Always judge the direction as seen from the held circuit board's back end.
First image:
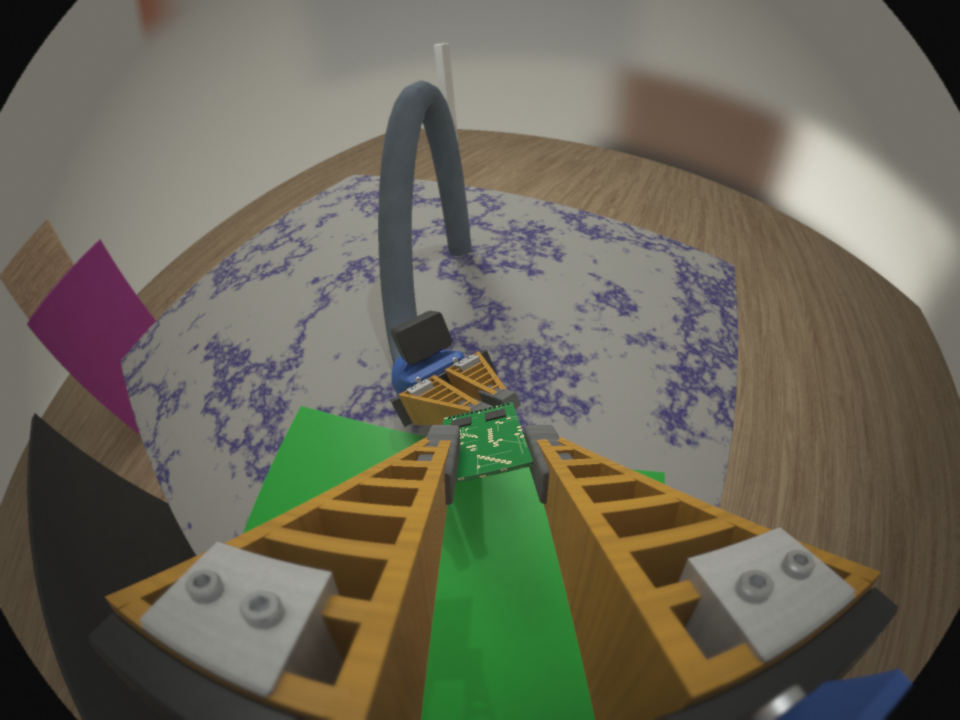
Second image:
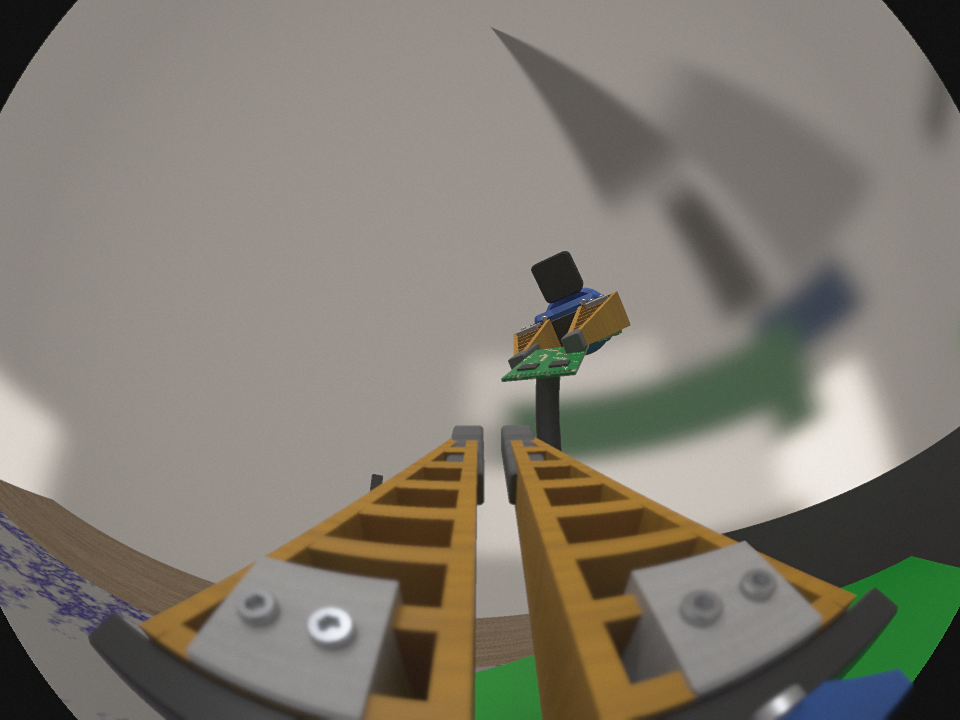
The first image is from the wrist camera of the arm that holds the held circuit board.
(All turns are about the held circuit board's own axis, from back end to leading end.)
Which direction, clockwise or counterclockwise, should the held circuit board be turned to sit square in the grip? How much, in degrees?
Clockwise, 14°
